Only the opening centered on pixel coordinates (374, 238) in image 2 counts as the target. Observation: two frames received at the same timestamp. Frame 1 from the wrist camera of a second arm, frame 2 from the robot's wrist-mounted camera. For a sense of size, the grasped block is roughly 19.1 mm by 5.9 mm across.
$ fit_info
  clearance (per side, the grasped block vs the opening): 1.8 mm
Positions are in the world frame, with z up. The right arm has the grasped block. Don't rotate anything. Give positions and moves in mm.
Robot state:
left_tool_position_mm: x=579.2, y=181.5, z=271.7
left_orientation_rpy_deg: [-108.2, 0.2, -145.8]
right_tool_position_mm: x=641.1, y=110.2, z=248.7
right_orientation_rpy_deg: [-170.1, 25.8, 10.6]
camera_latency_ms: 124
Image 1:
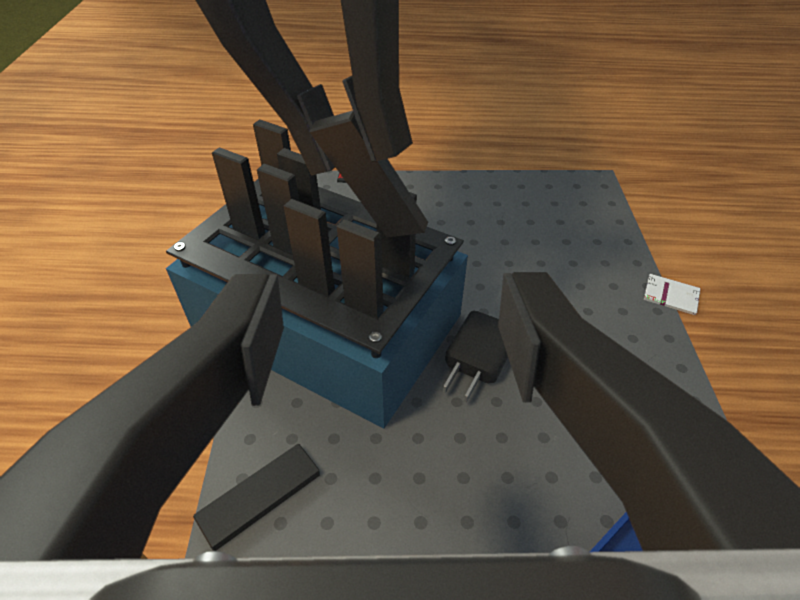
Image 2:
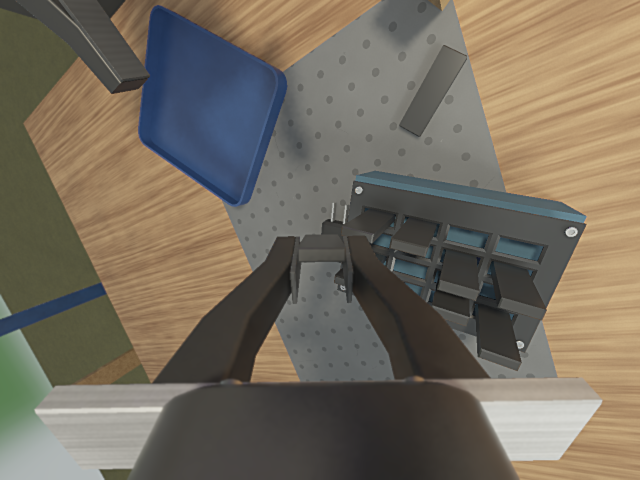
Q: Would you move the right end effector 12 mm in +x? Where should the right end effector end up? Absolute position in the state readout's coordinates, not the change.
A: x=653.1, y=110.2, z=248.7
